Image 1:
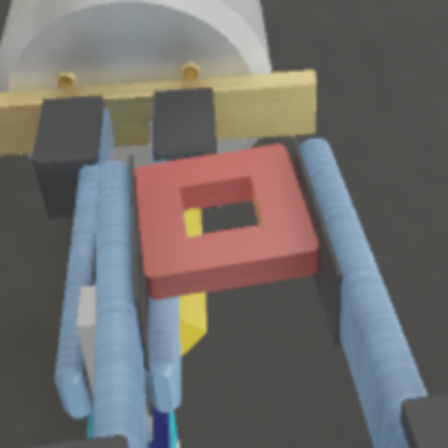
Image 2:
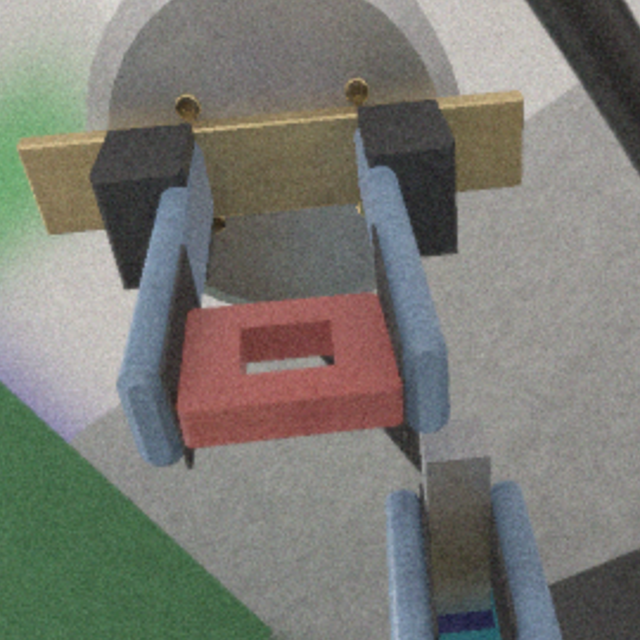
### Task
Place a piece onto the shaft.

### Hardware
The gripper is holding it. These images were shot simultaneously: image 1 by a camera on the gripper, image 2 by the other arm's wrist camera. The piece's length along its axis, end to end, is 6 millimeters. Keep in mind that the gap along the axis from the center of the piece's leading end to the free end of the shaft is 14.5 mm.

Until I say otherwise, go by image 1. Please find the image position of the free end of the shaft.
(105, 303)

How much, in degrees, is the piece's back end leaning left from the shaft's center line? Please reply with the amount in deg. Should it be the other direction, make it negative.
2

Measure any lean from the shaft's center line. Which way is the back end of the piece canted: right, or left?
It's canted left.

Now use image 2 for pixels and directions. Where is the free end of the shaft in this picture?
(453, 439)

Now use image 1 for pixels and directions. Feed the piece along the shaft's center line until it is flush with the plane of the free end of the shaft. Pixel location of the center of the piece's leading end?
(227, 287)

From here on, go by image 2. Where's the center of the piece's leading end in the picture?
(292, 381)

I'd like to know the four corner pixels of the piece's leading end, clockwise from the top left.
(195, 343), (378, 325), (404, 426), (185, 450)

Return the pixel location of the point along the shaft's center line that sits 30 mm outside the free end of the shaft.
(447, 263)

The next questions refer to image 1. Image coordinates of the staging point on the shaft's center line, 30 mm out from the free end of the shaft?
(80, 176)

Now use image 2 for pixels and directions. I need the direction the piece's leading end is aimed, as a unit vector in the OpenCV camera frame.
[0.02, 0.79, 0.61]

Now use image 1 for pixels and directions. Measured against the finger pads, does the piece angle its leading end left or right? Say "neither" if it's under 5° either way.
neither

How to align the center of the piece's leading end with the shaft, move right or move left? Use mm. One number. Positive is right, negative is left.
-23.0

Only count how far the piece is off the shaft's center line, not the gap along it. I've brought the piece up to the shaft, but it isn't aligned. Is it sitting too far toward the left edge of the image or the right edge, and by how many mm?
The right edge, 23.0 mm

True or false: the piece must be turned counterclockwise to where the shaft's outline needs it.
False

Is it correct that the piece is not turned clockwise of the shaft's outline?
Yes

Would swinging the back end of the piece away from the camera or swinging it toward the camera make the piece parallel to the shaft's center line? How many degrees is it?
Away, 3°

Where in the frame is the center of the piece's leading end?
(223, 229)

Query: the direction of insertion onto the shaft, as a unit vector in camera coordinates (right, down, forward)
[0.07, 0.82, 0.56]

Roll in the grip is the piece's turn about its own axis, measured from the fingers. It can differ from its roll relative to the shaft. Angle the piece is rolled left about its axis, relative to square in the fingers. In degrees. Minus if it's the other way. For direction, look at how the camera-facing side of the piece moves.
-2

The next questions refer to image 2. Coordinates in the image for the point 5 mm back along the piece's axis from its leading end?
(287, 350)

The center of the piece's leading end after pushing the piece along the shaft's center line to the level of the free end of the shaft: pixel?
(306, 459)

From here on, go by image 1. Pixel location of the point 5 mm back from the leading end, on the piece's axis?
(220, 208)

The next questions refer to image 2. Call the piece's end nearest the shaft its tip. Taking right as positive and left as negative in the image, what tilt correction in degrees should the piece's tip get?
2°

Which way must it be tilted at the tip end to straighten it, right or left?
right
